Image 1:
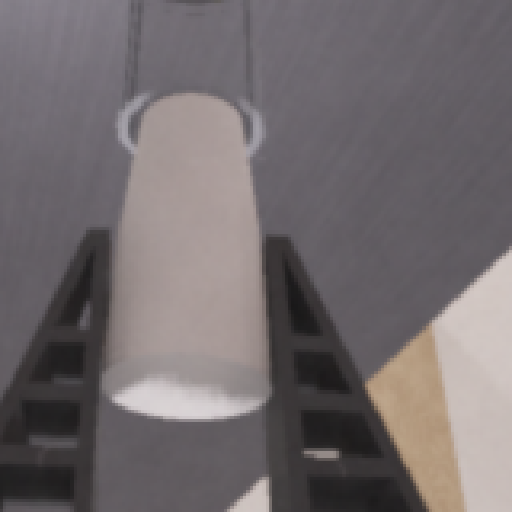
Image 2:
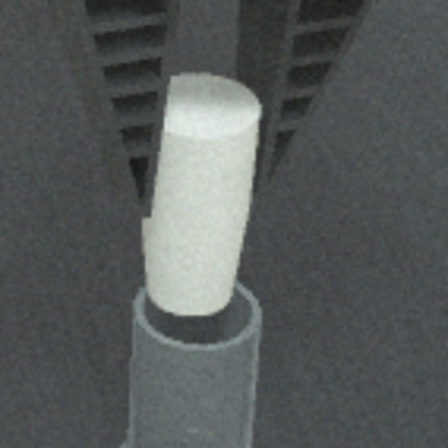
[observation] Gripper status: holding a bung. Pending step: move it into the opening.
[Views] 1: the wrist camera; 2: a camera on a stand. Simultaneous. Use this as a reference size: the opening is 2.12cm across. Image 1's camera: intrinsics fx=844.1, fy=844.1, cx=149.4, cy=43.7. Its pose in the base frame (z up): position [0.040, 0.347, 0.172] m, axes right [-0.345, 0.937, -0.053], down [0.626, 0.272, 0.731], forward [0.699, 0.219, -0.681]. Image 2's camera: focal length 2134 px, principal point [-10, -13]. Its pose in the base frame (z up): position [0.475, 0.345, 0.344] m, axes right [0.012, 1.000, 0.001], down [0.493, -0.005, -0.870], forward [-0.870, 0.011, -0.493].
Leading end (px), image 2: [189, 289]

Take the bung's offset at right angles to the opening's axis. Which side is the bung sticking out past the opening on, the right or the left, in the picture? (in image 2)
left

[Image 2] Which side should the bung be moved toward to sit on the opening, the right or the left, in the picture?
right
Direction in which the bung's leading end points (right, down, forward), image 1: [0.05, -0.73, 0.68]
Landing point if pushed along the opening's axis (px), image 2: [188, 297]
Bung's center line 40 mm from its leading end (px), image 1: [185, 367]
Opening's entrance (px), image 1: [190, 131]
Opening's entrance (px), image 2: [197, 309]

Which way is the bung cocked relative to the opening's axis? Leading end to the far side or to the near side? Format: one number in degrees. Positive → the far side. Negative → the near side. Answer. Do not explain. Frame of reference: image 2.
0.0

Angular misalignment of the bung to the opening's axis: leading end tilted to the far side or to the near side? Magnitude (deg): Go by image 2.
0.0°
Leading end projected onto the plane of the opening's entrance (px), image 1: [191, 116]
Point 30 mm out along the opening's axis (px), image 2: [205, 182]
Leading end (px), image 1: [191, 125]
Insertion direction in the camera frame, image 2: [0.00, 0.87, 0.49]

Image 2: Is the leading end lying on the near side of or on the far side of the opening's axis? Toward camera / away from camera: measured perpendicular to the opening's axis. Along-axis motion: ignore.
Far side

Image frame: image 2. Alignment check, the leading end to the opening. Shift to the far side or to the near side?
Near side
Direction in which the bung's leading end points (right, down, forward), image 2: [0.00, 0.87, 0.49]

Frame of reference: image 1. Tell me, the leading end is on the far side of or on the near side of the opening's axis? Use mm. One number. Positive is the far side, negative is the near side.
-4.1

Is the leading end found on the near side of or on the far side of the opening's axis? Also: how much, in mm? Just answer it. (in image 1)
Near side, 4.1 mm
